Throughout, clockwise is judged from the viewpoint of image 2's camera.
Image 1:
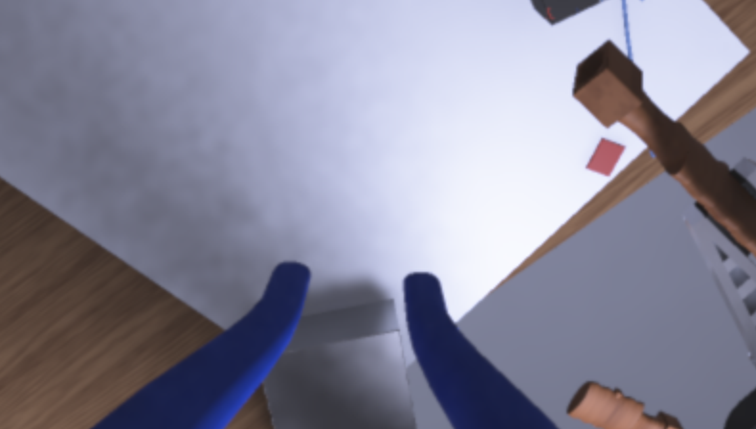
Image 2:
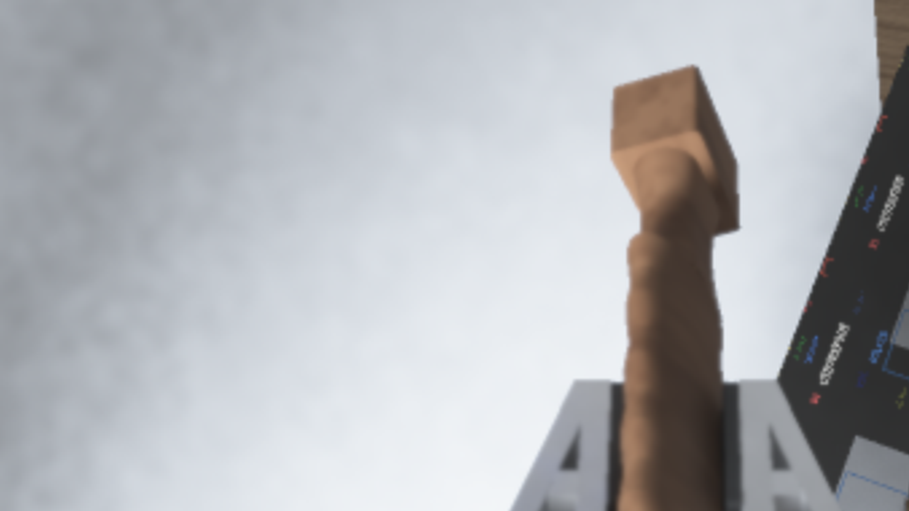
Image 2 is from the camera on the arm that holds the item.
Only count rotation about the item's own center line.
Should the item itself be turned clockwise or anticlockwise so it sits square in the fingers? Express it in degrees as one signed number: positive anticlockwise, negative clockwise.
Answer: -19
